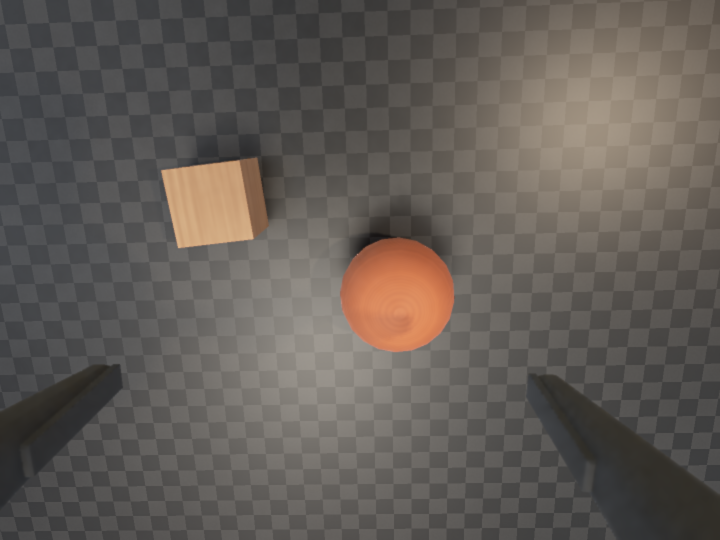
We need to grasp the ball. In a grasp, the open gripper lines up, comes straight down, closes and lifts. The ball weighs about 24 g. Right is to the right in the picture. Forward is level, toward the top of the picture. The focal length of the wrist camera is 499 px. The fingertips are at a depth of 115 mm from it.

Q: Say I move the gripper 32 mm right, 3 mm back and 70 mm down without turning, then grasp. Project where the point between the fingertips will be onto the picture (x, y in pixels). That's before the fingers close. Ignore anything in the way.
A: (428, 299)

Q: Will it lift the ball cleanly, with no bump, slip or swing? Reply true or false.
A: true

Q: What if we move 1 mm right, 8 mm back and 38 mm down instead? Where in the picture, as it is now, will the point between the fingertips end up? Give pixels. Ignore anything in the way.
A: (339, 346)

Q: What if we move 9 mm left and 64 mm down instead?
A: (315, 294)

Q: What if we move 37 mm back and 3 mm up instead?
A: (324, 525)

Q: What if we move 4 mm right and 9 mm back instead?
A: (341, 413)

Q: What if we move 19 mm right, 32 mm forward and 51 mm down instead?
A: (398, 210)

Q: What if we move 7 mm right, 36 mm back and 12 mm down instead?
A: (354, 481)

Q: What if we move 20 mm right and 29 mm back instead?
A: (405, 489)

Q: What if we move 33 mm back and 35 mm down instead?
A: (335, 422)
